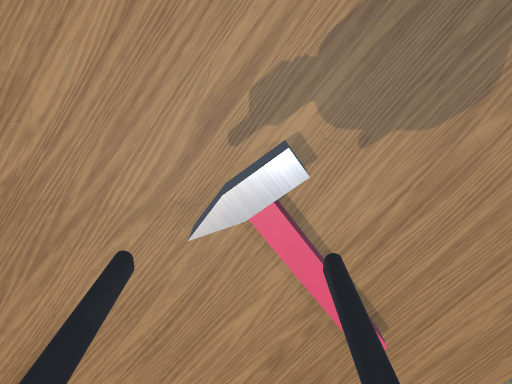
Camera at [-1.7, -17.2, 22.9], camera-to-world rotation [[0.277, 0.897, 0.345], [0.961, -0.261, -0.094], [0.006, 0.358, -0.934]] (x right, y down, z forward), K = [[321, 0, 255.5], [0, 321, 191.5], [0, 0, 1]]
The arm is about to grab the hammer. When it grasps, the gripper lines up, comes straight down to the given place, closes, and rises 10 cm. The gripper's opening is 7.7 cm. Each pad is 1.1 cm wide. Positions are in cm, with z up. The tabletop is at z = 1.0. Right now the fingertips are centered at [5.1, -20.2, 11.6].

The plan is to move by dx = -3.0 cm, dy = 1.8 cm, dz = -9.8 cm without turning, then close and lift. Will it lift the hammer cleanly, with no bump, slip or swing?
No.

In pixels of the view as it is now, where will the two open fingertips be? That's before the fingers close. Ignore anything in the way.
[193, 133] and [309, 135]

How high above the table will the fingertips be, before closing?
0.8 cm
